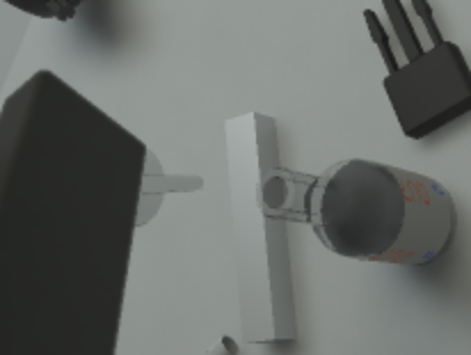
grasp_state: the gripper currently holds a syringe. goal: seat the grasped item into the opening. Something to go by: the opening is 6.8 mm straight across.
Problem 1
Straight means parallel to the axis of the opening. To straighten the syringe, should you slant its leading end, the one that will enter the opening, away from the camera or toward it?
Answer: toward
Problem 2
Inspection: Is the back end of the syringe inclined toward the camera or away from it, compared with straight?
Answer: The back end is inclined 5° toward the camera.
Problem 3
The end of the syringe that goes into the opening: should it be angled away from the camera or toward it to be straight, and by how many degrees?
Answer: Toward the camera, 5°
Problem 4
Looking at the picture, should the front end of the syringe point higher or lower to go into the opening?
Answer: lower
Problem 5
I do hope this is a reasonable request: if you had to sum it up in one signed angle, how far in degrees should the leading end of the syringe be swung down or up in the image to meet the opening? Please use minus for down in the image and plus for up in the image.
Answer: -7°
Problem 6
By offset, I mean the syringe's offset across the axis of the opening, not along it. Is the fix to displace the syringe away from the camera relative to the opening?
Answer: No
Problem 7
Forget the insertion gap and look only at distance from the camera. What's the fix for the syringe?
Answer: Move it toward the camera.
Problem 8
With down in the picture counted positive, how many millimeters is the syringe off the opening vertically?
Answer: 1.0 mm
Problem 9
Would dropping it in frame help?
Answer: No
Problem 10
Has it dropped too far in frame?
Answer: Yes
